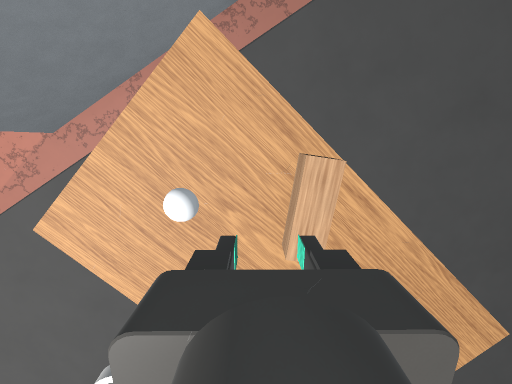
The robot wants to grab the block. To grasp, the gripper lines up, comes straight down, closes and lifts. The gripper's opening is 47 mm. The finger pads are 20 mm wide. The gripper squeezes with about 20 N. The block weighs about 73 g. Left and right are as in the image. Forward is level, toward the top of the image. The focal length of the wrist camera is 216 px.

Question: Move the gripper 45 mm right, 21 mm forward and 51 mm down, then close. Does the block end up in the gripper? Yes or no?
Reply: Yes

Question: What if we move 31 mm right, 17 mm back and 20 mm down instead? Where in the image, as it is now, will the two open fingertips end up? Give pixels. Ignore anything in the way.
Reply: (274, 253) and (326, 252)

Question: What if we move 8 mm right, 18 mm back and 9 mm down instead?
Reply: (248, 260) and (304, 260)

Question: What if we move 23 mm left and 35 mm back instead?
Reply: (210, 285) and (267, 285)

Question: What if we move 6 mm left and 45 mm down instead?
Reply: (234, 224) and (282, 224)

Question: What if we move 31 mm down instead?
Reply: (240, 230) and (291, 230)

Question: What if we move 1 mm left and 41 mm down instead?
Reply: (239, 226) and (288, 226)
